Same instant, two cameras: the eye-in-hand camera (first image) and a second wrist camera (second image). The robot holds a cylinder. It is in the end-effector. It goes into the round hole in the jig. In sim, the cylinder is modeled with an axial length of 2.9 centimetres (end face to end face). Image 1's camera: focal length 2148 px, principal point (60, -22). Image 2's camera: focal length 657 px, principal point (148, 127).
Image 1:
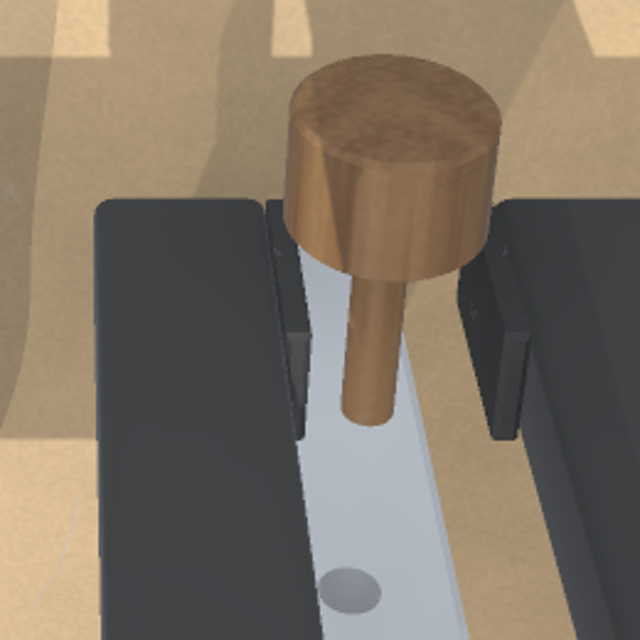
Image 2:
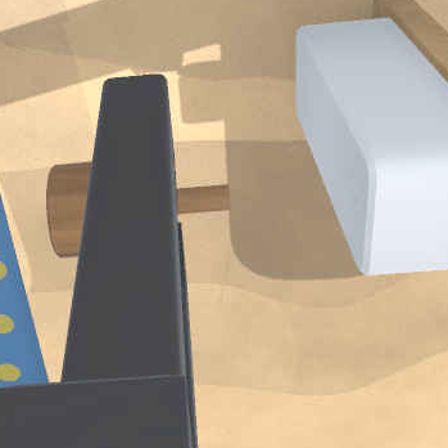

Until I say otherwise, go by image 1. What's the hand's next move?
It's lined up and straight, so push it straight in.
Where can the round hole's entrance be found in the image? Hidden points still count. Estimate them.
(349, 590)
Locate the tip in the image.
(367, 408)
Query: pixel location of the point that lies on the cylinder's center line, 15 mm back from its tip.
(381, 260)
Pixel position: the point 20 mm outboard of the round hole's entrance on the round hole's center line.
(366, 412)
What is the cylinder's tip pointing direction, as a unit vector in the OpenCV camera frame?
[0.00, 0.87, 0.50]
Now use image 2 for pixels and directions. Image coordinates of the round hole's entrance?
(353, 186)
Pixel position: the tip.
(229, 197)
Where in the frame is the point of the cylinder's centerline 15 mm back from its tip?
(139, 204)
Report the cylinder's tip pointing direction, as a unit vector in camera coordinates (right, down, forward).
[0.99, -0.09, -0.05]
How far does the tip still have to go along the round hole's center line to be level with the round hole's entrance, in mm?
20.6 mm
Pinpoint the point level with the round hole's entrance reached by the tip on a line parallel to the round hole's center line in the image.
(353, 186)
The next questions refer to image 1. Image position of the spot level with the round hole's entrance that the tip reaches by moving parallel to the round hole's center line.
(350, 591)
